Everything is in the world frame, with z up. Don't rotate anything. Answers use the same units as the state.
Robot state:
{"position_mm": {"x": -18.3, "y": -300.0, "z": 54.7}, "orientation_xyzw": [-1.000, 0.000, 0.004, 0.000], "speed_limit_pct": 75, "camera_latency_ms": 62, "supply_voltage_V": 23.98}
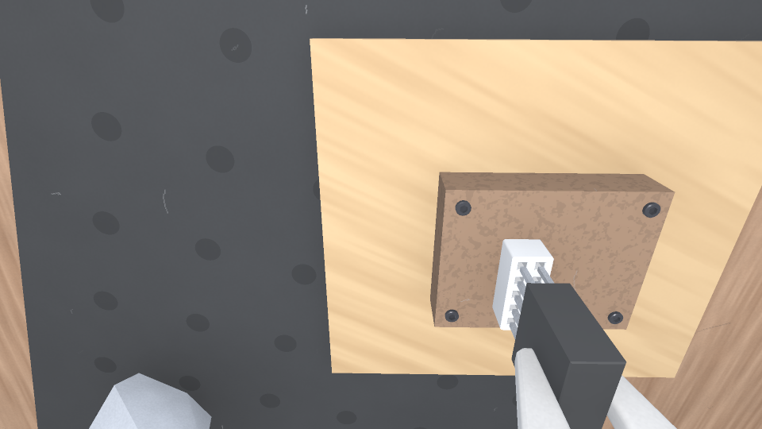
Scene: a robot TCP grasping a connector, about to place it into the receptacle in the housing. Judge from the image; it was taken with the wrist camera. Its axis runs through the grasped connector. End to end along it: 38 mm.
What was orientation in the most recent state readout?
[-1.000, 0.000, 0.004, 0.000]
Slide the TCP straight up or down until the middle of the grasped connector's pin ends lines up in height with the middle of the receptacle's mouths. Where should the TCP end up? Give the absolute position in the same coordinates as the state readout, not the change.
{"x": -18.3, "y": -300.0, "z": 53.5}
